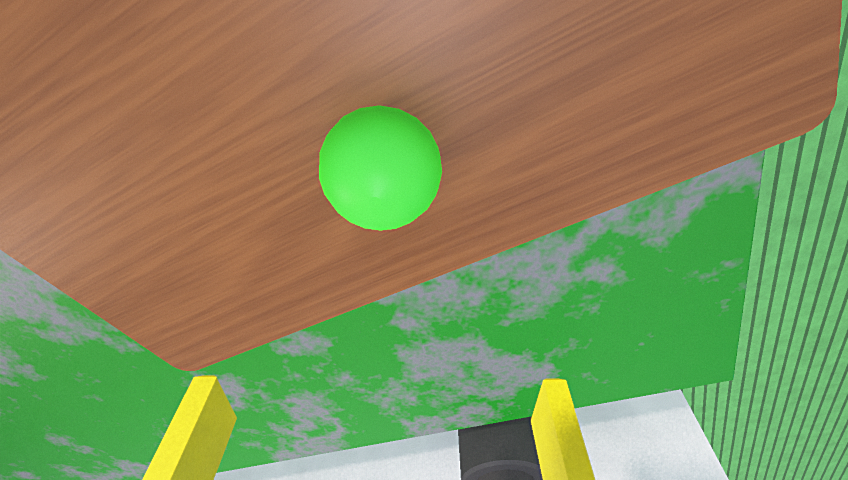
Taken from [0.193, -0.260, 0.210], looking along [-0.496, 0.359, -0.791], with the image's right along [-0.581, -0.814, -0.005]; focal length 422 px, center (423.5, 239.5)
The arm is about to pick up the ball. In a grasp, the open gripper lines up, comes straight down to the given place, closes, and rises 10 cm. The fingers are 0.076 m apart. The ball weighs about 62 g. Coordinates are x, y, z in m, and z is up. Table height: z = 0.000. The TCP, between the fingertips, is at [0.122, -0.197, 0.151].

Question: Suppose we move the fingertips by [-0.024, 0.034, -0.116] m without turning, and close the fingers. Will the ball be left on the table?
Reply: Yes
